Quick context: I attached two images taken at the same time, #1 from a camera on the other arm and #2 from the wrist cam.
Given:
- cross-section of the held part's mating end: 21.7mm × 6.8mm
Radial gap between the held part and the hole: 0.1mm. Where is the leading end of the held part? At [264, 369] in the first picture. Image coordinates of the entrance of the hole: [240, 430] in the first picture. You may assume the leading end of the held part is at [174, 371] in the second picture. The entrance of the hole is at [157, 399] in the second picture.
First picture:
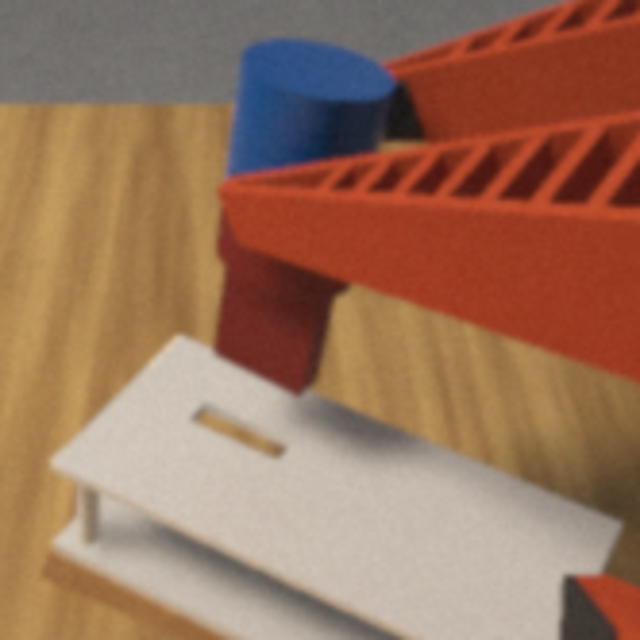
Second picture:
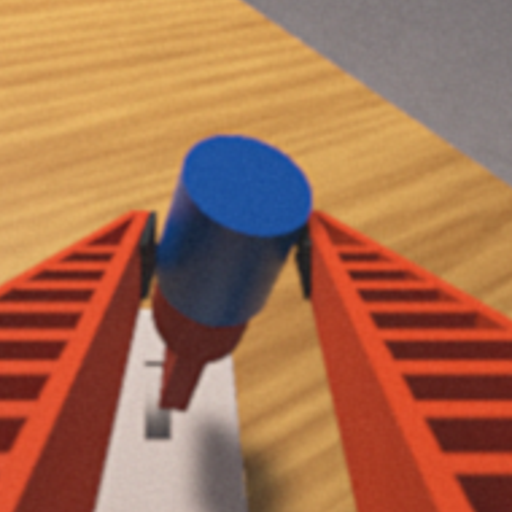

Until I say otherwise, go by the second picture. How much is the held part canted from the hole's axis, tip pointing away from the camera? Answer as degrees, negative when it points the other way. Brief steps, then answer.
If it were straight, the held part would be seen about 33° from end-on
It's seen about 35° from end-on
Its back end leans 35 - 33 = 2° farther from the camera, so its tip points closer to the camera
Answer: -2

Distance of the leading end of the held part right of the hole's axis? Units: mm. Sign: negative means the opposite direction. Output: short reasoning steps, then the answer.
Tip at [174, 371], hole at [157, 399]
Gap along the axis ≈ 16.6 mm
Pushed straight in, it lands at [167, 408]
Its miss has a component of 11.1 px right
Scale that way ≈ 3.89 px/mm
Offset = 11.1 / 3.89 = 2.9 mm
Answer: 2.9

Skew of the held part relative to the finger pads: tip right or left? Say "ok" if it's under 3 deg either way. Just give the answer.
Left

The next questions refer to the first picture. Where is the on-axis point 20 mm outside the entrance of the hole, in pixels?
[249, 358]

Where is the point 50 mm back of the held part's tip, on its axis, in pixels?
[304, 143]

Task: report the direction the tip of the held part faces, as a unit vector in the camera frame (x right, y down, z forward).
[-0.14, 0.78, 0.61]

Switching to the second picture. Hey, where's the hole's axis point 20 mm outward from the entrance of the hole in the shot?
[166, 354]

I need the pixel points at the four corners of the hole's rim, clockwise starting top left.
[144, 361], [170, 361], [172, 439], [143, 439]

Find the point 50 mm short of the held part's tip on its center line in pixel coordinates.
[228, 231]

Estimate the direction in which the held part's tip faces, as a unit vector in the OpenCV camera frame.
[-0.26, 0.76, 0.60]

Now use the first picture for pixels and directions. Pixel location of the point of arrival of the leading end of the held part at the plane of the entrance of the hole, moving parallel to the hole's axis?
[256, 428]

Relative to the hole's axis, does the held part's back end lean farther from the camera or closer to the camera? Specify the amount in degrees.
Farther, 6 deg

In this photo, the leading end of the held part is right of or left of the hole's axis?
Right

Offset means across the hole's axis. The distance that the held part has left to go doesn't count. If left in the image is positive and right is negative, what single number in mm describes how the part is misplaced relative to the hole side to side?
-3.3 mm
